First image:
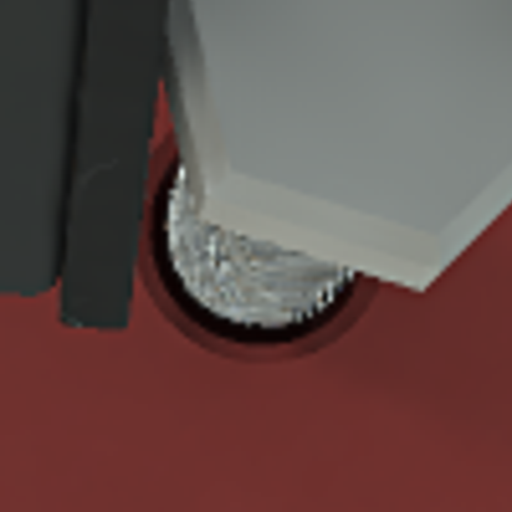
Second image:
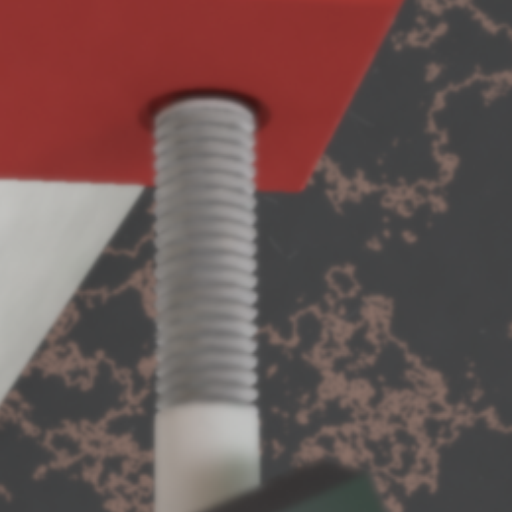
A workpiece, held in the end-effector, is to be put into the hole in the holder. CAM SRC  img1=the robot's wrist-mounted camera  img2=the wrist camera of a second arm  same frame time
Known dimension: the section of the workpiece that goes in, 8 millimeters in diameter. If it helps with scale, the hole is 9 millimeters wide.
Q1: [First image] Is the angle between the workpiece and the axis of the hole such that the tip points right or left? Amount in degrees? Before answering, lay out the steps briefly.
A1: Tip at [262, 228]
30 mm back along its center line: [331, 110]
If it were straight, that would be at [331, 110]
The difference has a component of 0.0 px right
At about 30.07 px/mm, that's 0.0 / 30.07 = 0.0 mm
Its tail end leans asin(0.0 / 30) = 0° that way
Final answer: 0°
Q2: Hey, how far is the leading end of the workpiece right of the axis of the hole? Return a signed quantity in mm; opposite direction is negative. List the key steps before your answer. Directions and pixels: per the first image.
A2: Tip at [262, 228], hole at [261, 229]
Gap along the axis ≈ 0.2 mm
Pushed straight in, it lands at [261, 229]
Its miss has a component of 0.0 px left
Scale that way ≈ 24.62 px/mm
Offset = 0.0 / 24.62 = 0.0 mm
Final answer: 0.0
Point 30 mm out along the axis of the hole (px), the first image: [331, 111]
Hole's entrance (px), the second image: [204, 116]
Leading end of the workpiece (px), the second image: [204, 118]
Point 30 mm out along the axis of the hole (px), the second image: [207, 490]
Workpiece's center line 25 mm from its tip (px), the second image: [206, 427]
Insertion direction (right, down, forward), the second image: [-0.01, -0.98, 0.20]
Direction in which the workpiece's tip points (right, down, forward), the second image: [-0.01, -0.98, 0.20]
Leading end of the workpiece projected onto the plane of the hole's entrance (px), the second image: [204, 116]
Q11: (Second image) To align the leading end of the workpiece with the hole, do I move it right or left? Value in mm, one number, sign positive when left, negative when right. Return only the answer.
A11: 0.0
